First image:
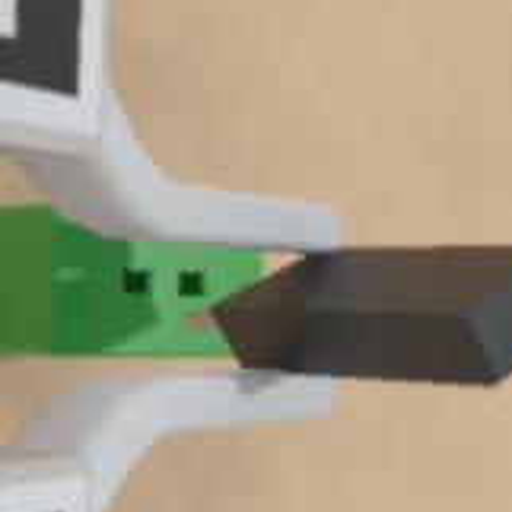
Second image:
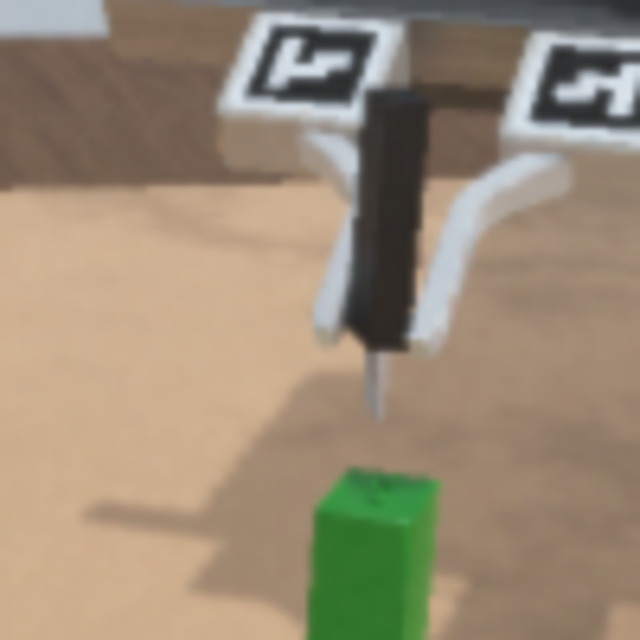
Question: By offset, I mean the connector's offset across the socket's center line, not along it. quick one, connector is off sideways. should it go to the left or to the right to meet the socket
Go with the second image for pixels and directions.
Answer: to the right
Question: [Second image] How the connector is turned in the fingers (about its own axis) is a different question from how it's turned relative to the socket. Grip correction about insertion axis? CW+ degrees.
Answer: +30°
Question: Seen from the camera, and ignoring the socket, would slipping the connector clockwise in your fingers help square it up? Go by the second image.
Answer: Yes
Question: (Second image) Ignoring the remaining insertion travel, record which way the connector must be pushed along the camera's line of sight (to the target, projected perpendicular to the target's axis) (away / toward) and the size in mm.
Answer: Toward, 1.1 mm
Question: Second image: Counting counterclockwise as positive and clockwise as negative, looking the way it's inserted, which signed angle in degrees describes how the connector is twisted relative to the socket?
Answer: 30°
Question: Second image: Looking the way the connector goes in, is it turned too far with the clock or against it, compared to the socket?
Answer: Against it
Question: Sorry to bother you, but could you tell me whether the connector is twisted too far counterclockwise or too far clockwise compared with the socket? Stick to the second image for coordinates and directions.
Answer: Counterclockwise
